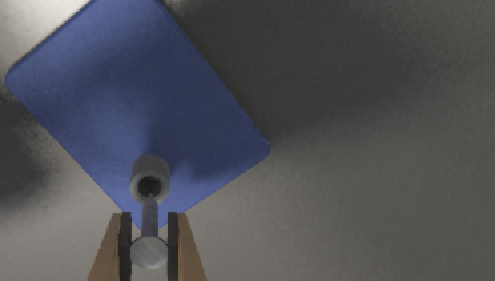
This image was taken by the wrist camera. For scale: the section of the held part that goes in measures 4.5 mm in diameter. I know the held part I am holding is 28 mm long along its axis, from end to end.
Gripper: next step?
It's lined up and straight, so slide it straight in.
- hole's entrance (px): (149, 188)
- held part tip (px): (150, 194)
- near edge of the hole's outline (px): (150, 177)
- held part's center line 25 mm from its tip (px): (149, 245)
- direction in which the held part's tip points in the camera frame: [0.02, -0.50, 0.86]
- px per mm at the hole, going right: 3.5
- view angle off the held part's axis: 31°
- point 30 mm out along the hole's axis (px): (148, 246)
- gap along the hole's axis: 2 mm
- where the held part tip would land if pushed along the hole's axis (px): (150, 190)
